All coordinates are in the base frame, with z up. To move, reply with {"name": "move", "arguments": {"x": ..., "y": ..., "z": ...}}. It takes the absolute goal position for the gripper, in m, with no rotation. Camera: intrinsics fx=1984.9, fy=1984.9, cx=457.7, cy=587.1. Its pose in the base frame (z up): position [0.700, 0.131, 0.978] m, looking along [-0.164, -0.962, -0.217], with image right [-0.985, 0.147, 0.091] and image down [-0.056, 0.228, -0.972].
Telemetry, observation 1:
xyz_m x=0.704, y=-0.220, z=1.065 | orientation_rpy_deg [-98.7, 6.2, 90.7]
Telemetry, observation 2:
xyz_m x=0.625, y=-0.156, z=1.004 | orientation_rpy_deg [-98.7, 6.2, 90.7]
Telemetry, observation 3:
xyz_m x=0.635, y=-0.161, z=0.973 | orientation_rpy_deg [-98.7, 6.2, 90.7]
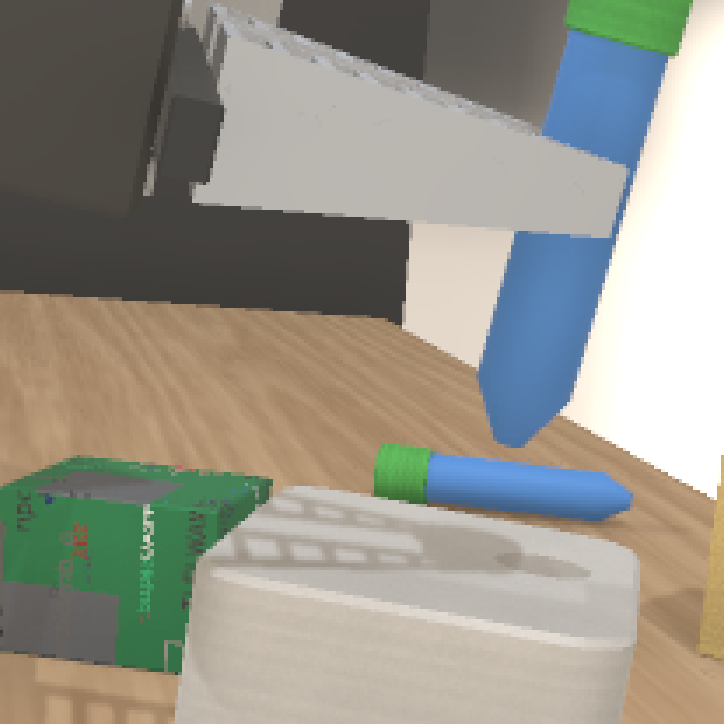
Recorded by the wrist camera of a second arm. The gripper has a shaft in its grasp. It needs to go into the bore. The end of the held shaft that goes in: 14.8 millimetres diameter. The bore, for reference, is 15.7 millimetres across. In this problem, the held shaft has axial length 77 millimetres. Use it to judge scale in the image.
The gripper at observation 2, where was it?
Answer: x=0.625, y=-0.156, z=1.004
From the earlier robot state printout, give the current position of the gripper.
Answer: x=0.635, y=-0.161, z=0.973
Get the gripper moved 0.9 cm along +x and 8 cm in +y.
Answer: {"name": "move", "arguments": {"x": 0.644, "y": -0.081, "z": 0.973}}
